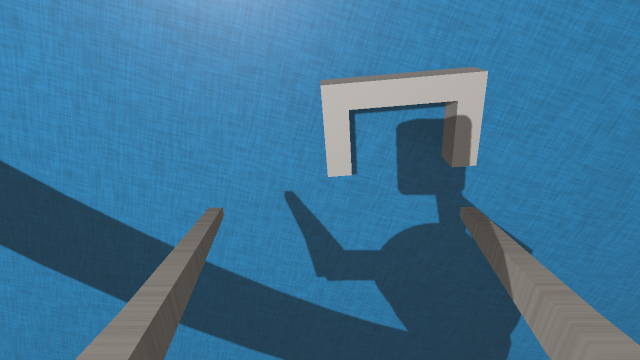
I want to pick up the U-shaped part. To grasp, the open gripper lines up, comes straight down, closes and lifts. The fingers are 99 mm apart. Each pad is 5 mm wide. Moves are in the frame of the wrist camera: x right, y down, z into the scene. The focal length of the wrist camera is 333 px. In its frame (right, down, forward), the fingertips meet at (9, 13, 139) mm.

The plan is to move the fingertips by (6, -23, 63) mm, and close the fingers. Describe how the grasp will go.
It's held firmly, and lifts cleanly.

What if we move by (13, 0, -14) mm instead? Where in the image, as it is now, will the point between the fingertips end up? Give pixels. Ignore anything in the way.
(379, 214)

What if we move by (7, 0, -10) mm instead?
(362, 213)

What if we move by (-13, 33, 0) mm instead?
(311, 288)

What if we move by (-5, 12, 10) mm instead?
(330, 236)

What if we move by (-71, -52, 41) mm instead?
(205, 107)

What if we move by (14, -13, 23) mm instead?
(367, 180)

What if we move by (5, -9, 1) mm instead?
(352, 189)
